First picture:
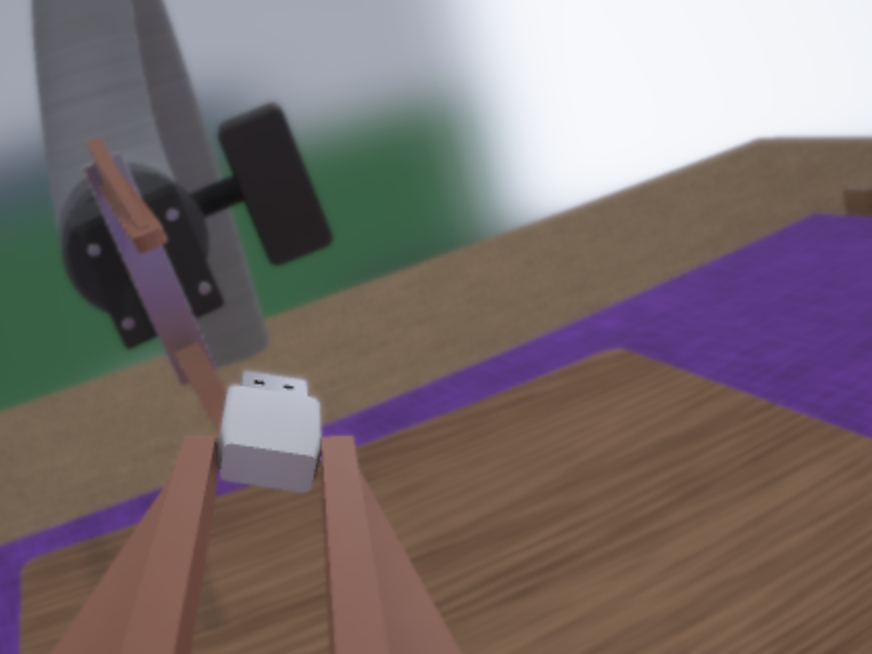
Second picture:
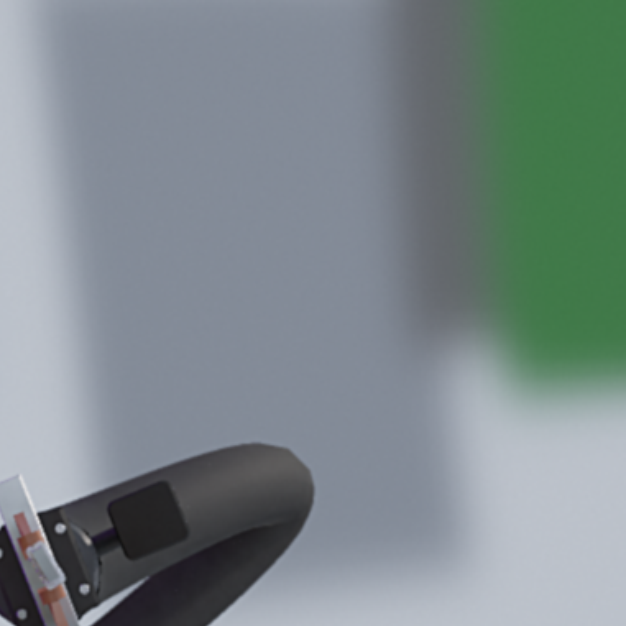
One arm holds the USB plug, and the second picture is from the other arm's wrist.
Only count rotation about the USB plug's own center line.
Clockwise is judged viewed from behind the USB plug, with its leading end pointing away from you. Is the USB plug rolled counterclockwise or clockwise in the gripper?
Clockwise
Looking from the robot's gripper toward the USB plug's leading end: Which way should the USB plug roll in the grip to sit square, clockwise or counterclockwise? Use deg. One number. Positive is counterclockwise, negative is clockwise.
9.6
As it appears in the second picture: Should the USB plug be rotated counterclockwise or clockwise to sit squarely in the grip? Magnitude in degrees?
Clockwise, 9.6 deg
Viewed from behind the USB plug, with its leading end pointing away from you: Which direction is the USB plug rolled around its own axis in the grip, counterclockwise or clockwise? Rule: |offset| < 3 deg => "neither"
Clockwise
